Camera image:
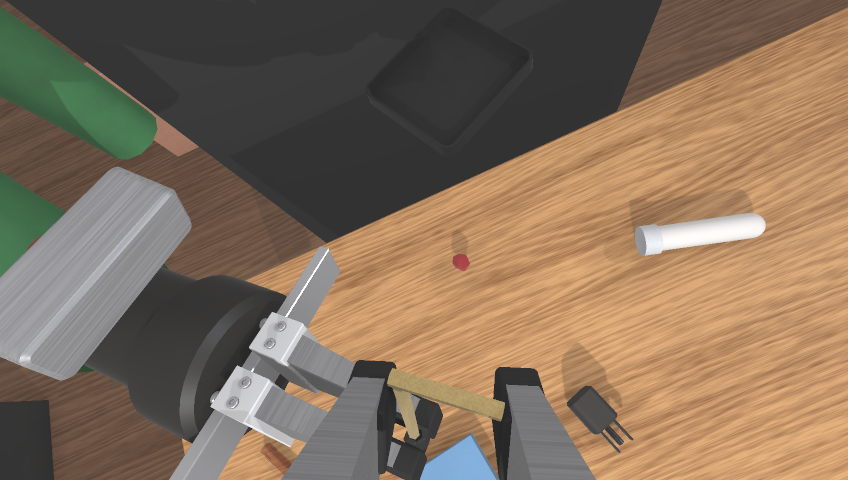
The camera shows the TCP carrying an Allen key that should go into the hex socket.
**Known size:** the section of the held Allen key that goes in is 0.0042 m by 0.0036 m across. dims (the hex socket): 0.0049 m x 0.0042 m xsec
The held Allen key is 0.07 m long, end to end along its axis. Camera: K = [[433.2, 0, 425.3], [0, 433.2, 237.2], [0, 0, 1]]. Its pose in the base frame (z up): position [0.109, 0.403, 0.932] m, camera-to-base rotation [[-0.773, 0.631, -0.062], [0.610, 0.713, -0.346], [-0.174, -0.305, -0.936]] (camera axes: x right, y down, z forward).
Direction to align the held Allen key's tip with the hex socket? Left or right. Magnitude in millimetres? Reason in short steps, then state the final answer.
Leading end at (413, 433), hex socket at (416, 434)
Gap along the axis ≈ 3.1 mm
Pushed straight in, it lands at (414, 434)
Its miss has a component of 1.7 px left
Scale that way ≈ 2.75 px/mm
Offset = 1.7 / 2.75 = 0.6 mm
So: right, 0.6 mm
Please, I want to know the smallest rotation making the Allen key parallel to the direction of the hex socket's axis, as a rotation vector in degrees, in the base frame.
[0, 0, 0]
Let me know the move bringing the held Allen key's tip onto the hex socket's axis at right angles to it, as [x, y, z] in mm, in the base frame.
[-0.6, 0.3, -0.1]
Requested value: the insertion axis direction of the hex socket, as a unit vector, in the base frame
[0.28, 0.12, -0.95]
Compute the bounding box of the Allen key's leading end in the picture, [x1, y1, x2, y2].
[408, 427, 419, 439]
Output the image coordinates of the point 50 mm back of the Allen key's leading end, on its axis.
(404, 399)
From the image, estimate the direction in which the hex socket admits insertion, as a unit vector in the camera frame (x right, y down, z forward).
[0.03, 0.55, 0.83]
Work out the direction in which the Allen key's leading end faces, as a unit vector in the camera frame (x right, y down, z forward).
[0.03, 0.55, 0.83]
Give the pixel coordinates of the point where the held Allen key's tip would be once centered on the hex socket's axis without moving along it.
(415, 432)
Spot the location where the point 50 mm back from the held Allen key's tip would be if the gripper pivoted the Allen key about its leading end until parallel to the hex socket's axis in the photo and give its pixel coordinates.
(404, 399)
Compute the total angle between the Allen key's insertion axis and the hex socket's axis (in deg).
0°
